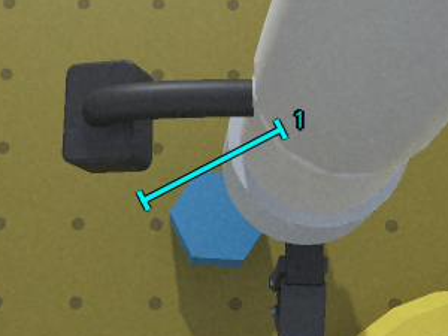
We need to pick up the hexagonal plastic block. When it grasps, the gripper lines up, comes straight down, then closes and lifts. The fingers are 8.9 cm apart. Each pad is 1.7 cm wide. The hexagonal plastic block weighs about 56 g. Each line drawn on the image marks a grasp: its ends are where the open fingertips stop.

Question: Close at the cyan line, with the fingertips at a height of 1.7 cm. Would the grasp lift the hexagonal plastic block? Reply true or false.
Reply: false
